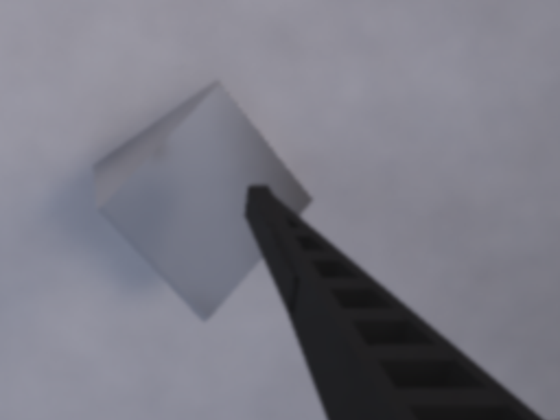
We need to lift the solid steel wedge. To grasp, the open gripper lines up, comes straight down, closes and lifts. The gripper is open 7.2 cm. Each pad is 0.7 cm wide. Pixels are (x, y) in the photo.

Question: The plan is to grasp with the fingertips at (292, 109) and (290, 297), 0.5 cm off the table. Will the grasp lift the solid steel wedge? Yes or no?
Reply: No
